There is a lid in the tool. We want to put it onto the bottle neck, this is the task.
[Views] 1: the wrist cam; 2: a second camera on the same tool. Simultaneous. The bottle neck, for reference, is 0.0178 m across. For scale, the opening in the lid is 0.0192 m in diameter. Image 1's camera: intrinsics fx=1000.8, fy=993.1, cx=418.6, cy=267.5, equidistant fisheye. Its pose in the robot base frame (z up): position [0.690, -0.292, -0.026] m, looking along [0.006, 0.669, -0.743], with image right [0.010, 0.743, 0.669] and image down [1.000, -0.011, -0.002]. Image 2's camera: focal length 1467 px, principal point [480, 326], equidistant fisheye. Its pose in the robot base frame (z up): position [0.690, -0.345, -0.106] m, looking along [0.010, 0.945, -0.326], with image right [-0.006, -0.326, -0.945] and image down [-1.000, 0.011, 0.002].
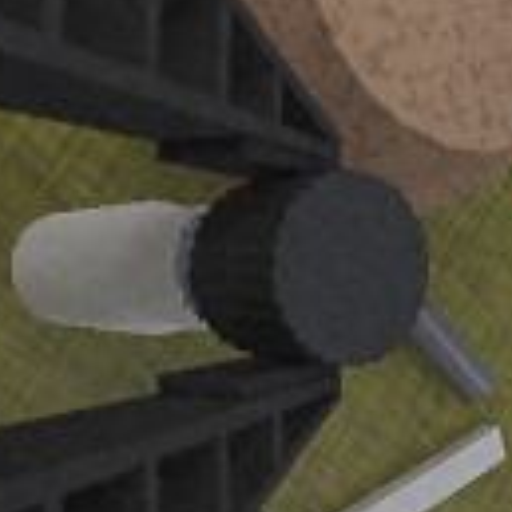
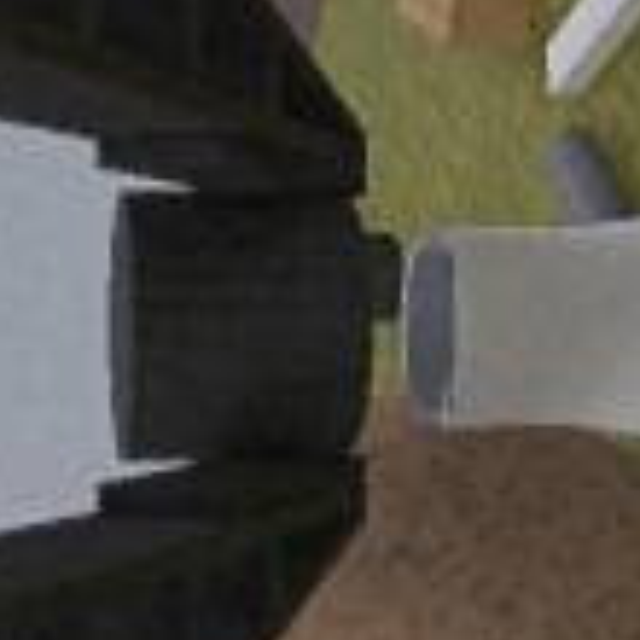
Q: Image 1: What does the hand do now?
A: It's lined up and straight, so slide it straight on.
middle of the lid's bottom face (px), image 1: [264, 268]
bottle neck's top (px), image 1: [231, 267]
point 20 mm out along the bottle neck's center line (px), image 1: [318, 267]
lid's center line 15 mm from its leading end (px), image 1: [334, 268]
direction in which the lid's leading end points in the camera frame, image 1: [-0.67, 0.00, 0.75]
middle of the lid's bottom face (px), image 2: [340, 325]
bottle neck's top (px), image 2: [427, 326]
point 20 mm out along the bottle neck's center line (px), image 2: [201, 327]
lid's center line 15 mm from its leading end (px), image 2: [168, 325]
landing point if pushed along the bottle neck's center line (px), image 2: [426, 325]
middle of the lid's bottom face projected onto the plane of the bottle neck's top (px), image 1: [233, 268]
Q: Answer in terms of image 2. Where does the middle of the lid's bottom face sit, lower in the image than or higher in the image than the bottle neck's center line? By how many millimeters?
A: higher, 0.1 mm
